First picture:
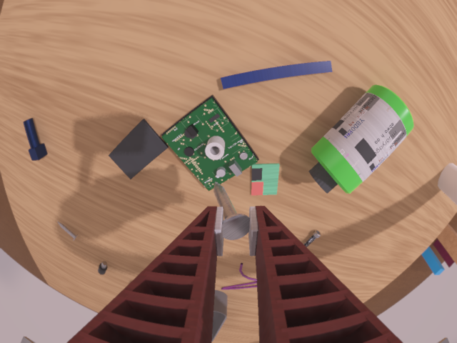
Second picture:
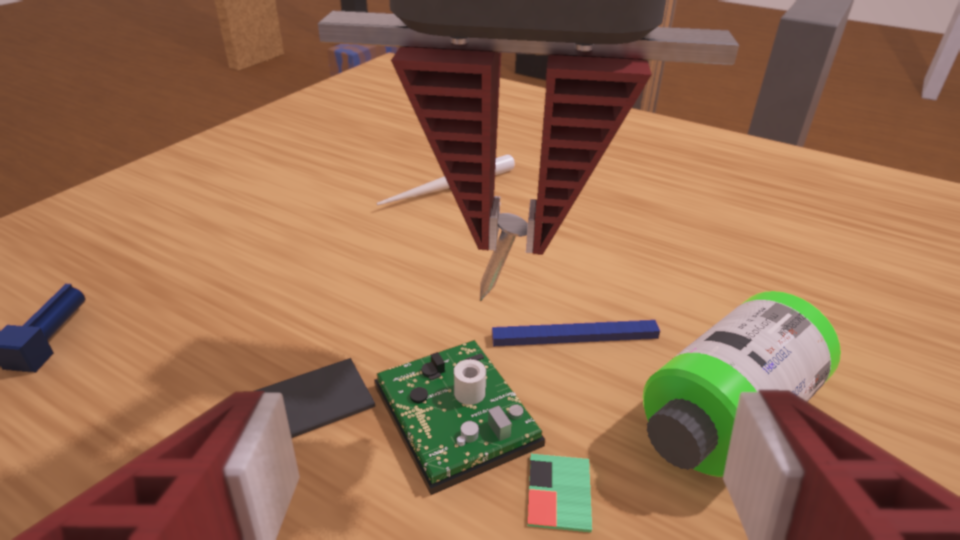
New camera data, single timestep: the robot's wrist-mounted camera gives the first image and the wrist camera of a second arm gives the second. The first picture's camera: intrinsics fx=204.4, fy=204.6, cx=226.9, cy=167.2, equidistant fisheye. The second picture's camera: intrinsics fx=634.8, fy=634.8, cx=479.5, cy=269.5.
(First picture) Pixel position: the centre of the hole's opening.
(214, 151)
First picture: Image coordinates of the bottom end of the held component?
(215, 182)
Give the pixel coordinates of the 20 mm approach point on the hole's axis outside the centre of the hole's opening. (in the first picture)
(211, 164)
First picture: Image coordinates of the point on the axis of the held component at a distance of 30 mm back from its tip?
(231, 216)
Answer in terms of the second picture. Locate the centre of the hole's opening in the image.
(469, 370)
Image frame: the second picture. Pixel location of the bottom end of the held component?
(480, 300)
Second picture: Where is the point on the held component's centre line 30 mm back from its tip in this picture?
(506, 239)
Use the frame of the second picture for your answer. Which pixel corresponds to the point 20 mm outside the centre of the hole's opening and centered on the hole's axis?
(470, 336)
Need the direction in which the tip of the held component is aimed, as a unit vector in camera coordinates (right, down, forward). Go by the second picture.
[-0.31, 0.76, 0.57]
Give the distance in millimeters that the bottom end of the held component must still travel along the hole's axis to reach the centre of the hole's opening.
39.9 mm
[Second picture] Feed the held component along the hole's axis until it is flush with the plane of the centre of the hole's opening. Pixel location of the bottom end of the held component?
(478, 373)
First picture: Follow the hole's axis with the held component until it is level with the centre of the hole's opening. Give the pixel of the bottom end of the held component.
(220, 152)
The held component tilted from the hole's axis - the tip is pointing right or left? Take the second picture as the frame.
Left
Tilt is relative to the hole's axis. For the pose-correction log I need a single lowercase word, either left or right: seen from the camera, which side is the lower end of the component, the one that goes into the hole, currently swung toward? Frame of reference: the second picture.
left
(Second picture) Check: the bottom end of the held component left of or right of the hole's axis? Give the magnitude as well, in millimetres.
Right, 3.7 mm
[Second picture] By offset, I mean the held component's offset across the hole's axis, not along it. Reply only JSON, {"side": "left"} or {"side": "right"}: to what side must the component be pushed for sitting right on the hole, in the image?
{"side": "left"}
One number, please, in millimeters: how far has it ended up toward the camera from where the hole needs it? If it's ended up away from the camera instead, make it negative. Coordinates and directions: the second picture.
+1.4 mm
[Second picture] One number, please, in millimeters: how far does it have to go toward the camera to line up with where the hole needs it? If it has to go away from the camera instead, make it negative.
-1.4 mm
